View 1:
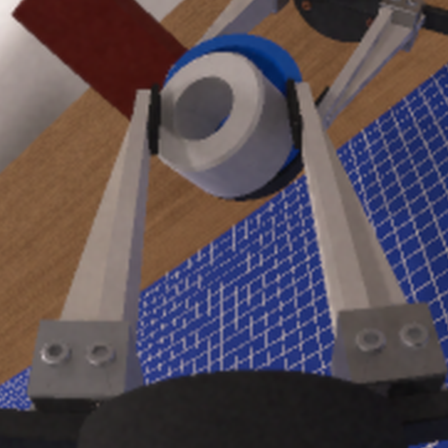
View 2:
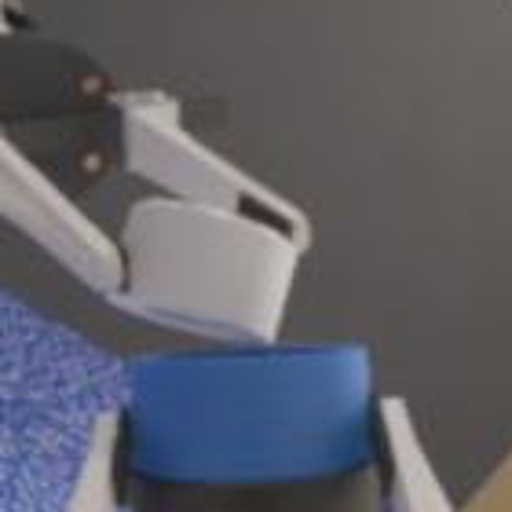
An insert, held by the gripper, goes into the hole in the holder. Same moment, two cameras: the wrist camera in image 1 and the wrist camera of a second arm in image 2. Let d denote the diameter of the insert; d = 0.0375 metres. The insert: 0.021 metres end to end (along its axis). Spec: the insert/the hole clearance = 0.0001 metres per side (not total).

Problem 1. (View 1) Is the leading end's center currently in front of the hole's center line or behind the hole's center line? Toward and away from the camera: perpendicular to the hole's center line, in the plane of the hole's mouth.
in front
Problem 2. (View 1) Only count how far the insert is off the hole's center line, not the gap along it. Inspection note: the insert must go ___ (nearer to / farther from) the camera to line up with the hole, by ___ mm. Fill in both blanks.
Farther from, 21 mm
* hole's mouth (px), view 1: [231, 92]
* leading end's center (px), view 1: [239, 139]
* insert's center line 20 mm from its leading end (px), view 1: [204, 110]
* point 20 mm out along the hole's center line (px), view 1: [220, 58]
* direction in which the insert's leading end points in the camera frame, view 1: [0.47, 0.50, 0.73]
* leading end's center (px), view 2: [188, 321]
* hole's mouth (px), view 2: [246, 352]
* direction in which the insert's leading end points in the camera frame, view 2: [-0.26, 0.96, -0.10]
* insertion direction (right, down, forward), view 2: [0.04, 1.00, 0.07]
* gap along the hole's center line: 7 mm
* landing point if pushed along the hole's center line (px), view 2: [189, 351]
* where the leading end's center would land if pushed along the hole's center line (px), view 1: [242, 148]
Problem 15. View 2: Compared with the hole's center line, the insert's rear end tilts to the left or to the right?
right
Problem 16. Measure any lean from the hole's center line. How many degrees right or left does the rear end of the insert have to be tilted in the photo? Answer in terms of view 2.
18° left.
